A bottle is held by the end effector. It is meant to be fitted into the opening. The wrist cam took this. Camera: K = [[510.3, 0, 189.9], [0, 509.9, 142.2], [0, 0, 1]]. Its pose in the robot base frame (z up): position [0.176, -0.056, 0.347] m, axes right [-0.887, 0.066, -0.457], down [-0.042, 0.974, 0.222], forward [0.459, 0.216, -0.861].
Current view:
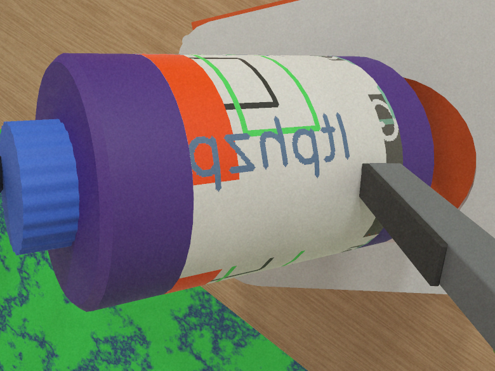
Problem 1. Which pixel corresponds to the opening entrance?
(377, 161)
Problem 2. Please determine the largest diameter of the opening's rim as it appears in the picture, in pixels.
184
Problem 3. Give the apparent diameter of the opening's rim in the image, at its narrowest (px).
166
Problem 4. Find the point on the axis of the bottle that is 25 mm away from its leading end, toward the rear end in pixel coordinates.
(297, 156)
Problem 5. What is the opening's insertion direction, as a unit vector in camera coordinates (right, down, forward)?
[0.46, -0.22, 0.86]
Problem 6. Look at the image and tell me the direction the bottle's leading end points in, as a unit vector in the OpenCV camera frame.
[0.88, -0.07, 0.47]
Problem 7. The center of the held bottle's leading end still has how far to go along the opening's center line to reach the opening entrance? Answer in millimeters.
19.9 mm
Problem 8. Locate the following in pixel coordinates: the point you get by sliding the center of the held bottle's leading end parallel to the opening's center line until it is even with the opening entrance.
(364, 137)
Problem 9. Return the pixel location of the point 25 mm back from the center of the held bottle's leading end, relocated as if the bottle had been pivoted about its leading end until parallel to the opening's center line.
(339, 170)
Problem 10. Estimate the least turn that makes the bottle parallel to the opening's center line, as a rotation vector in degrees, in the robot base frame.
[-5, -34, 0]
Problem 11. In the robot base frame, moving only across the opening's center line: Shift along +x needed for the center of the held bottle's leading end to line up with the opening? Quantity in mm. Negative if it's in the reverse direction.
-4.7
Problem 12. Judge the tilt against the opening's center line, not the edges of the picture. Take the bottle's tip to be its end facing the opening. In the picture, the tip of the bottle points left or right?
right
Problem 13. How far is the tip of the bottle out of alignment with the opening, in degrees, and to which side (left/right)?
34 degrees, right
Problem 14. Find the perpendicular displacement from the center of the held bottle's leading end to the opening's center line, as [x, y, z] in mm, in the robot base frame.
[-4.7, 8.8, 0.0]
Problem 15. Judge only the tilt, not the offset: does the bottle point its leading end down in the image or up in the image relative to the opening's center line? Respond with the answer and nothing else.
down
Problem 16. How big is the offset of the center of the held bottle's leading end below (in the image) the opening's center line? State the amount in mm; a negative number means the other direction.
-8.4
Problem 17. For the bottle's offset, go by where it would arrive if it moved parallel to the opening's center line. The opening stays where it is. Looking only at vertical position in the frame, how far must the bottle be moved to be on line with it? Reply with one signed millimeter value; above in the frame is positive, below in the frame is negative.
-8.4 mm
